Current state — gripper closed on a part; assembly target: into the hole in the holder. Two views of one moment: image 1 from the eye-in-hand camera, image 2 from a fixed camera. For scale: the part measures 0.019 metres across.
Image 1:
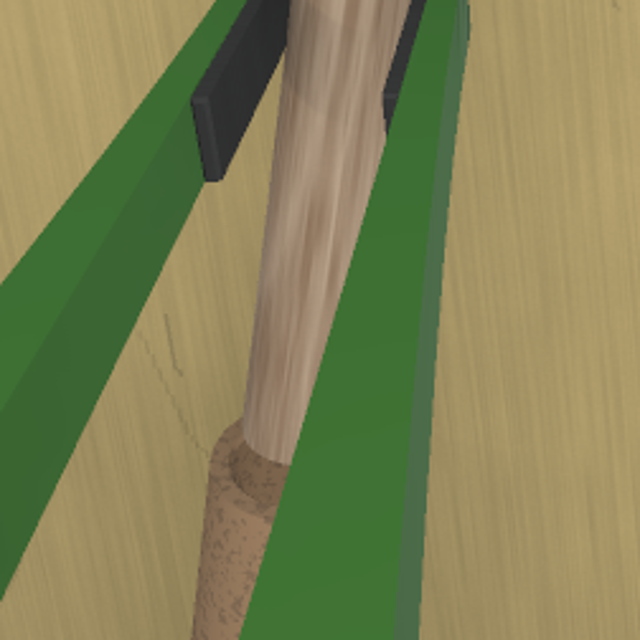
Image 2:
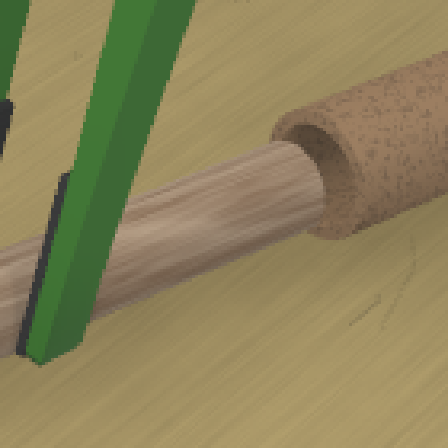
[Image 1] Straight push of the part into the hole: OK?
Yes. It's lined up and straight, so slide it straight in.
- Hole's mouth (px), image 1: (298, 458)
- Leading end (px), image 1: (301, 428)
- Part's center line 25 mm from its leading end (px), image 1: (318, 294)
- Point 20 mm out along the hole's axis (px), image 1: (311, 353)
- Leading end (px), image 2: (294, 184)
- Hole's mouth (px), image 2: (315, 175)
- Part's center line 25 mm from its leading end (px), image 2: (200, 222)
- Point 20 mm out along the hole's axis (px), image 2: (241, 205)
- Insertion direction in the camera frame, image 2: [0.83, -0.31, 0.47]
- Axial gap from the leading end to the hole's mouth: 6 mm
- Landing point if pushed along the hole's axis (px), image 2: (315, 175)
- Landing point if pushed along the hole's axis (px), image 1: (297, 457)
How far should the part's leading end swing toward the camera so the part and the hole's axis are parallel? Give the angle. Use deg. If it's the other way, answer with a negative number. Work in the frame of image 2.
0
